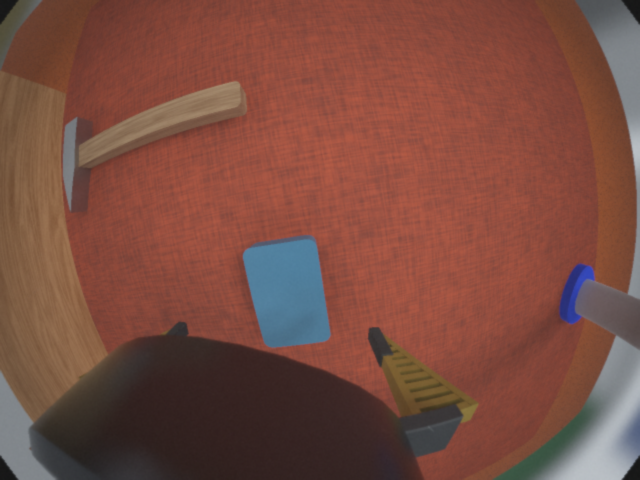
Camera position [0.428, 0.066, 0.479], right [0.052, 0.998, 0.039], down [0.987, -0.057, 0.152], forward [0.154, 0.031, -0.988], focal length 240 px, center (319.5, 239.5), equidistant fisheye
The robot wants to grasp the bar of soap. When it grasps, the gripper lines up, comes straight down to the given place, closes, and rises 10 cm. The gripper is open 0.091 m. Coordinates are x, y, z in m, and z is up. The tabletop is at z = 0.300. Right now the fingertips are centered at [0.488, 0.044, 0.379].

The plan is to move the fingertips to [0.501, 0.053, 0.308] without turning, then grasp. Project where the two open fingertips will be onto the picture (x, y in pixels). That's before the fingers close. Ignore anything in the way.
[242, 299] and [358, 299]

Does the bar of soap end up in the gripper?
Yes.

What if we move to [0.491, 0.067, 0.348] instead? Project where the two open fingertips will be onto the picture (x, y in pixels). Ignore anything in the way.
[243, 309] and [391, 307]

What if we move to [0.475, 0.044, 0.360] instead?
[198, 291] and [360, 293]
